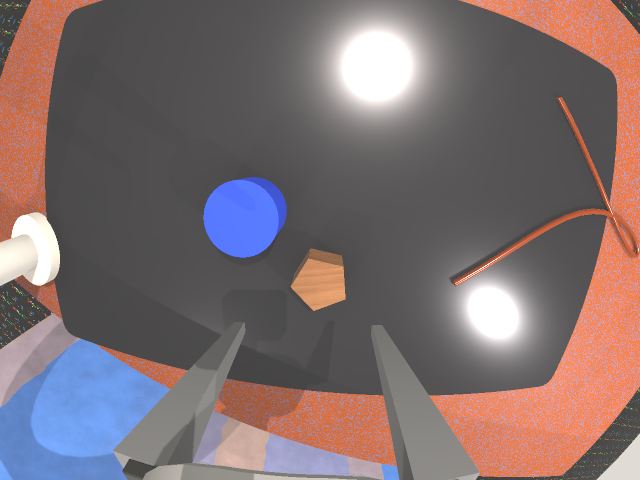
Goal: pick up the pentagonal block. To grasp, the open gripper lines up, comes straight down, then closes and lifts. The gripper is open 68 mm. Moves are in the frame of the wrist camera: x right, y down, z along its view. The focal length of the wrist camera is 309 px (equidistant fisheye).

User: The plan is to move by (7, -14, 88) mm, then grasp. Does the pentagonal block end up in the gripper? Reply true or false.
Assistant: true

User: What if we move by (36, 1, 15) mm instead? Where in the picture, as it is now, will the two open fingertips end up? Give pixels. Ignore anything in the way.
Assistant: (312, 322) and (425, 320)

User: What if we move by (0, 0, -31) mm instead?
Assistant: (229, 345) and (382, 349)

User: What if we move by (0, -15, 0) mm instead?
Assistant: (244, 299) and (372, 301)

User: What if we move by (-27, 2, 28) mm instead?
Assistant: (215, 315) and (320, 319)
